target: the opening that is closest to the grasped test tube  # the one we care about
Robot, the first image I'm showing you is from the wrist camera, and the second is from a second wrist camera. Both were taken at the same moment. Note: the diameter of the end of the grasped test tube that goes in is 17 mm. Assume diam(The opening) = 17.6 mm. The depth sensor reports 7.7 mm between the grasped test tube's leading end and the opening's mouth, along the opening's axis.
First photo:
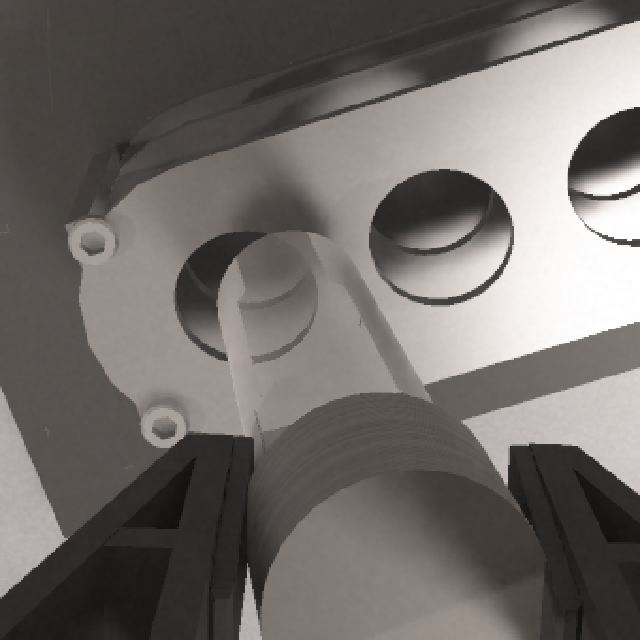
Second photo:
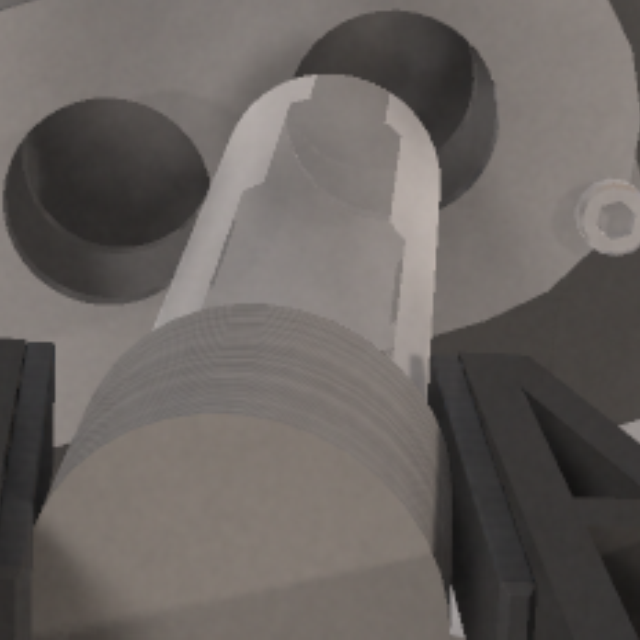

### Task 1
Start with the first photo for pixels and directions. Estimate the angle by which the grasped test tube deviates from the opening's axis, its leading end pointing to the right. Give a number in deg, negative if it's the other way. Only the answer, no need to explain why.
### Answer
-6

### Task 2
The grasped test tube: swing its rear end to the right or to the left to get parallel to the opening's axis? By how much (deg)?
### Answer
Left, 6°

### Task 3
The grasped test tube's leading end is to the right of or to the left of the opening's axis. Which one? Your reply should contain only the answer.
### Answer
Right

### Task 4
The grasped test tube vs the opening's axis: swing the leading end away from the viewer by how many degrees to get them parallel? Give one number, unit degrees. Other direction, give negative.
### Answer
-5

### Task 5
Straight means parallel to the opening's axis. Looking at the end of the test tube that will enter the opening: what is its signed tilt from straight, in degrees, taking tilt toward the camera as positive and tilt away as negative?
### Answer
-5°

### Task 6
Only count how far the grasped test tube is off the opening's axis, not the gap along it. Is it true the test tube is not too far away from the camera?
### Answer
Yes

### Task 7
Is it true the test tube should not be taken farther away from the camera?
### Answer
No
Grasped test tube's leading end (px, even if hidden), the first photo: [290, 299]
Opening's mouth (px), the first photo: [246, 298]
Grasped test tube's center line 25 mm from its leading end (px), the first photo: [320, 378]
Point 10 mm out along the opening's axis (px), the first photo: [244, 333]
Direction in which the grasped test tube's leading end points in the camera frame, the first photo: [-0.13, -0.17, 0.98]
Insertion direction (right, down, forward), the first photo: [-0.02, -0.27, 0.96]
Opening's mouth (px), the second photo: [392, 115]
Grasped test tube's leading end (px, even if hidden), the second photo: [331, 174]
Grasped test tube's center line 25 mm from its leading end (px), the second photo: [305, 289]
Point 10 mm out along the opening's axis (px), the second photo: [402, 140]
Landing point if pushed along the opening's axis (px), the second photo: [327, 153]
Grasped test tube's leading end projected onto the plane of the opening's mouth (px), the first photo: [289, 273]

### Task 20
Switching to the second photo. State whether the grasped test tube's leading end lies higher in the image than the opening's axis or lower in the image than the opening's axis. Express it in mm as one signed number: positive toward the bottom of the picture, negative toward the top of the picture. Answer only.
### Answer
3

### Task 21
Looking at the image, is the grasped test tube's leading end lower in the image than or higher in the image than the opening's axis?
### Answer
Lower
